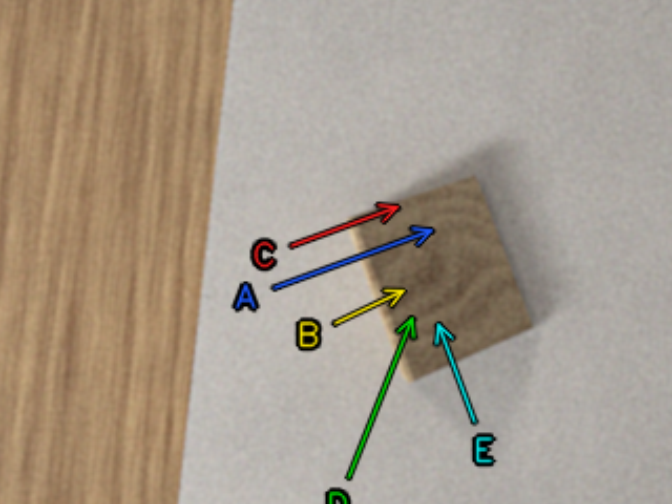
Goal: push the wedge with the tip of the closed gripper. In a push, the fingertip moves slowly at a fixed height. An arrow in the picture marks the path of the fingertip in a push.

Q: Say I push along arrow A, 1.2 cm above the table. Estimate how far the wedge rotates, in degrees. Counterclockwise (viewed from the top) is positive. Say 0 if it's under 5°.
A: -49
